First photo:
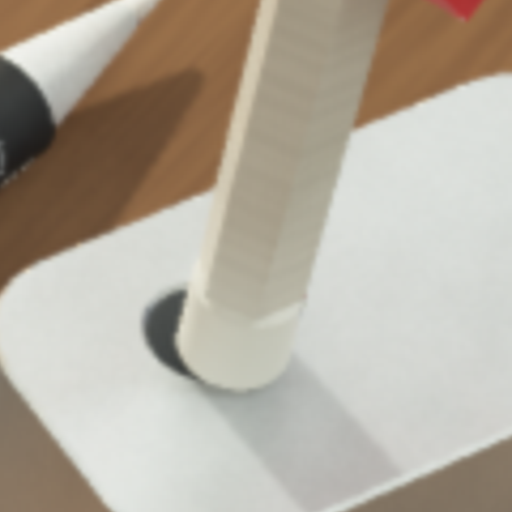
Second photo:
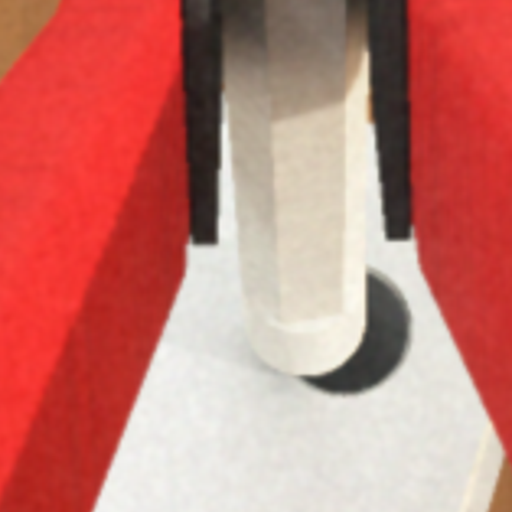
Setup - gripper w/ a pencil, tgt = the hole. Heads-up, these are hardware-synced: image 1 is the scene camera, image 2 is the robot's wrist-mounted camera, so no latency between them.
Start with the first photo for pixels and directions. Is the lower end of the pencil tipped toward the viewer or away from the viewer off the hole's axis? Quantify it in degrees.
Away, 1 degree
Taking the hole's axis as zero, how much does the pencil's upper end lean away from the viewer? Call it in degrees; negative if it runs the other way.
-1
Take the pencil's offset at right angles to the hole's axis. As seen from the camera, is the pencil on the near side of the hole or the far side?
near
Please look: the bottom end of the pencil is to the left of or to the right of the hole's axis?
Right
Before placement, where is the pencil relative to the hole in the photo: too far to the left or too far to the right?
It's too far to the right.
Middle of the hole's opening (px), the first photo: (206, 331)
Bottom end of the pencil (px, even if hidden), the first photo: (232, 351)
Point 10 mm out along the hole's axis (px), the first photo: (224, 261)
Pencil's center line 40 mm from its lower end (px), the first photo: (307, 63)
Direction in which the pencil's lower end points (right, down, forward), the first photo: [0.01, 0.57, 0.82]
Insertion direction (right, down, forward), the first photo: [-0.01, 0.58, 0.81]
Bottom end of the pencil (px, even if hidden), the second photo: (304, 321)
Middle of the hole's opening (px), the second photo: (342, 327)
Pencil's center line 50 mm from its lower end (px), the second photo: (295, 38)
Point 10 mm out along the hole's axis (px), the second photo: (342, 283)
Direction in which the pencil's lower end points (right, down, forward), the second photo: [0.04, 0.61, 0.79]
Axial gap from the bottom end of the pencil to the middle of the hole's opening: 0.3 mm
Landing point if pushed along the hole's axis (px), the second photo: (304, 322)
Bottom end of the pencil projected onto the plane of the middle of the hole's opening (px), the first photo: (231, 353)
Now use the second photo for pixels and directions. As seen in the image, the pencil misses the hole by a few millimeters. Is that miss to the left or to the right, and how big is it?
To the left, 3.3 mm
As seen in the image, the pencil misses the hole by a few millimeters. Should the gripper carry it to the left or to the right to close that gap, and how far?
To the right, 3.3 mm
